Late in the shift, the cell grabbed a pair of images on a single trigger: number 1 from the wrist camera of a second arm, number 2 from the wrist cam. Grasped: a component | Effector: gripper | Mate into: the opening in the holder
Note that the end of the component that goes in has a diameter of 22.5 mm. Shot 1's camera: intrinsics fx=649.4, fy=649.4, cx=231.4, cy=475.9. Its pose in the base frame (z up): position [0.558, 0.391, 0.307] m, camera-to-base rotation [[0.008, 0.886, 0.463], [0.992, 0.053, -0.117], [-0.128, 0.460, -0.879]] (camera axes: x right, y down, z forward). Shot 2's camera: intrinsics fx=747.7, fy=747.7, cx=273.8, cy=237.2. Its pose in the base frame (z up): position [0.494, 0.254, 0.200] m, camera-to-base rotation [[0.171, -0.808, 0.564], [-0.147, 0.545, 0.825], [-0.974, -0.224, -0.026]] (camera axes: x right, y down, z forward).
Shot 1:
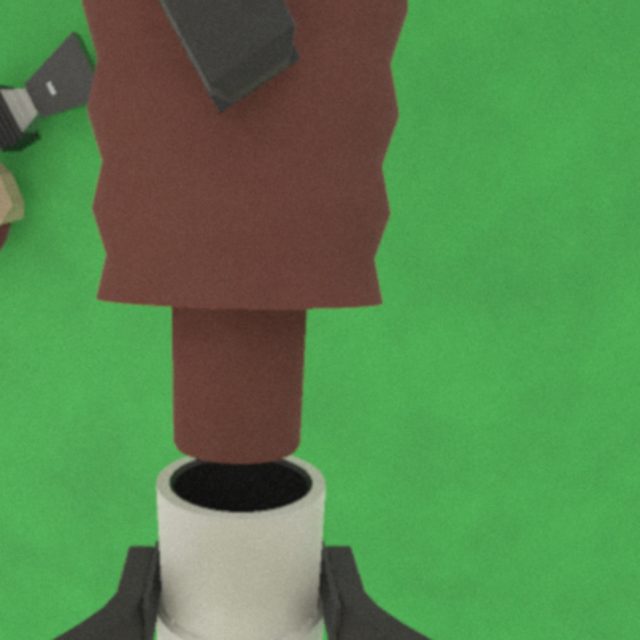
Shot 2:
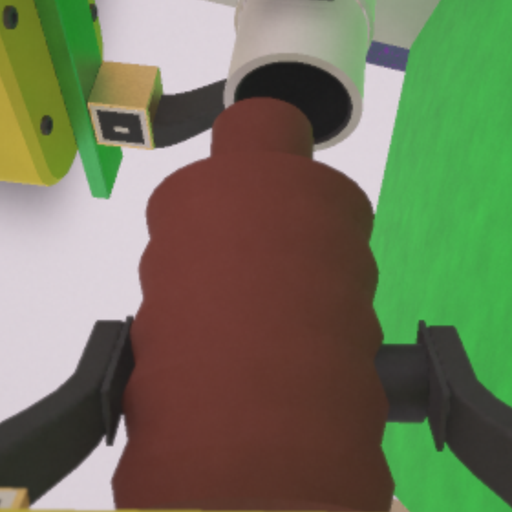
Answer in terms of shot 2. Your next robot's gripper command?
Tilt the component's rear end 6° left, pivoting on its tip. Move the component 0.0059 m right. Then guide it straight in.
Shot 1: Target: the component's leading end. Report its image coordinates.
(236, 445)
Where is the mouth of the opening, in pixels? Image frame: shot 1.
(240, 479)
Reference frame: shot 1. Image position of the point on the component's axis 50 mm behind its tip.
(242, 130)
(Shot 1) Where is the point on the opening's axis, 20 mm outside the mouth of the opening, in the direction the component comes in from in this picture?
(241, 378)
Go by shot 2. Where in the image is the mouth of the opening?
(292, 106)
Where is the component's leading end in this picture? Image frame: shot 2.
(262, 131)
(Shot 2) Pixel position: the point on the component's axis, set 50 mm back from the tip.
(257, 335)
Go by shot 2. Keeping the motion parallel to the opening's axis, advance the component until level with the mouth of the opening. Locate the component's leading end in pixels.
(267, 101)
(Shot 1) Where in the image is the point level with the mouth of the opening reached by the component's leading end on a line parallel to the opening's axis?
(236, 493)
